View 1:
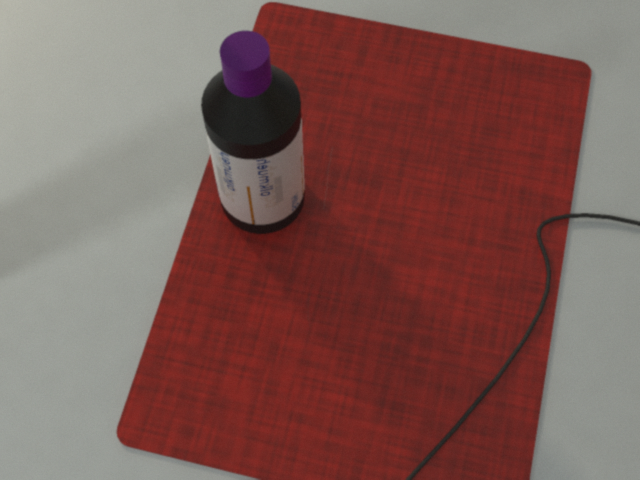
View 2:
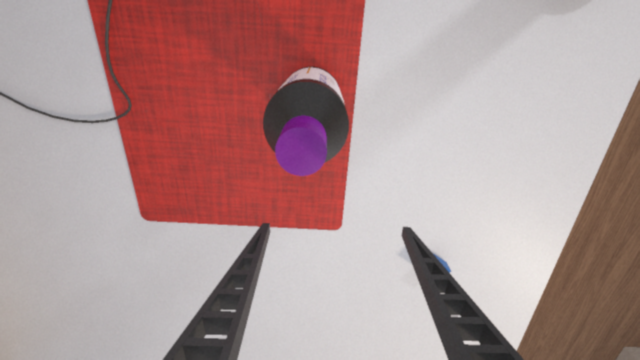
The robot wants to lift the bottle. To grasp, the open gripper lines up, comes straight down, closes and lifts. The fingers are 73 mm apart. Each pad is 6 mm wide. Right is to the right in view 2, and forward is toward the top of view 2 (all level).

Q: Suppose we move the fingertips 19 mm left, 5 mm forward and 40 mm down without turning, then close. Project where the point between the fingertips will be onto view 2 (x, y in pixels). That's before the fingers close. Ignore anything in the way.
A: (305, 188)

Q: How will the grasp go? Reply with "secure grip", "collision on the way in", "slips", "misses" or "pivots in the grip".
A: misses

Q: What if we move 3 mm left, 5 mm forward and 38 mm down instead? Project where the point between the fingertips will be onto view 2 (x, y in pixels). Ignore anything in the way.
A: (329, 190)

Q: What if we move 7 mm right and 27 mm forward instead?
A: (350, 185)

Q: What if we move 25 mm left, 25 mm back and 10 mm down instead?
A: (294, 253)

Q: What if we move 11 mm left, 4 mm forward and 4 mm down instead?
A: (315, 219)
